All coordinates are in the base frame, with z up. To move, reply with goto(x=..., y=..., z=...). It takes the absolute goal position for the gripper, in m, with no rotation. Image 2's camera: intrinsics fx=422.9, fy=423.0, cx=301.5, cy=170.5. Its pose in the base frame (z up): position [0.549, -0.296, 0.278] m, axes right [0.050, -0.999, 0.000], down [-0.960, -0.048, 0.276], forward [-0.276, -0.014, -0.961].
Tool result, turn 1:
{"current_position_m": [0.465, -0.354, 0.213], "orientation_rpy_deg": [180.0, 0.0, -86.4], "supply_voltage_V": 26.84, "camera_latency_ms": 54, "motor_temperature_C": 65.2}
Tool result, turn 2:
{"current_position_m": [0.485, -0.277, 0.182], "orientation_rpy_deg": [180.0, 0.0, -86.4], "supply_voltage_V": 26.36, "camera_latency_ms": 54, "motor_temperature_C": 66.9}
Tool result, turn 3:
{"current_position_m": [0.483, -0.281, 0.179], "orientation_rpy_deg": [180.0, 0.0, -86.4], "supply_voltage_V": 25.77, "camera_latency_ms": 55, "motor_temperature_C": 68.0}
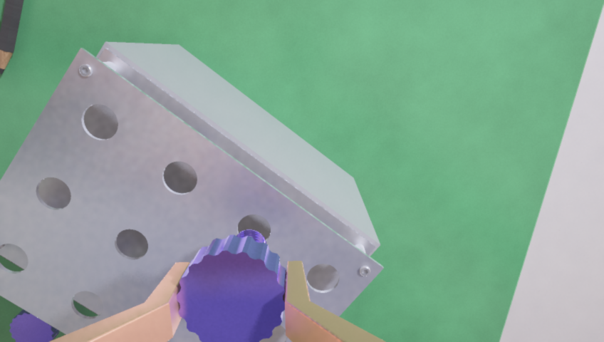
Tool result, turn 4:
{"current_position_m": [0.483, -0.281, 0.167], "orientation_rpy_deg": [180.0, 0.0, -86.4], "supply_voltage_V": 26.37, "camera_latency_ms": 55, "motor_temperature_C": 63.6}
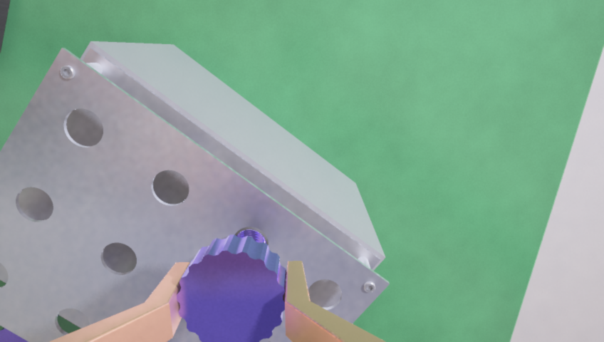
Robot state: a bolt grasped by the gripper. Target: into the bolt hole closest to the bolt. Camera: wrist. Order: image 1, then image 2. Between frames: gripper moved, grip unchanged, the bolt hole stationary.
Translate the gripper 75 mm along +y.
goto(x=0.483, y=-0.206, z=0.167)

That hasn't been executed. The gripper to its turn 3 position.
goto(x=0.483, y=-0.281, z=0.179)
